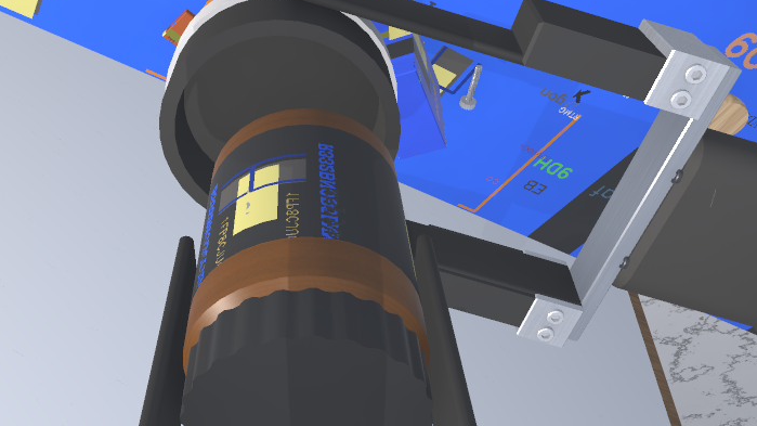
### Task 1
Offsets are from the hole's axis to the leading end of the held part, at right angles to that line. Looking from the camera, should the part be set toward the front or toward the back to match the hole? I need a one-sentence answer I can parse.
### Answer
It should be set toward the front.

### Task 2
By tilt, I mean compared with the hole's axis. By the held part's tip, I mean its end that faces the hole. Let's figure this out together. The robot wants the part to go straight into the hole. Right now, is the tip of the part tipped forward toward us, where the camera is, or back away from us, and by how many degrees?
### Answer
Forward toward us, 4 degrees.

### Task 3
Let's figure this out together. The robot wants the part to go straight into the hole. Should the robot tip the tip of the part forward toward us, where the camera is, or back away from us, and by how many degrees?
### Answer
Back away from us, 4 degrees.

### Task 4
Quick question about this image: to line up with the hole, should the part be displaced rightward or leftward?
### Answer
It should be displaced leftward.
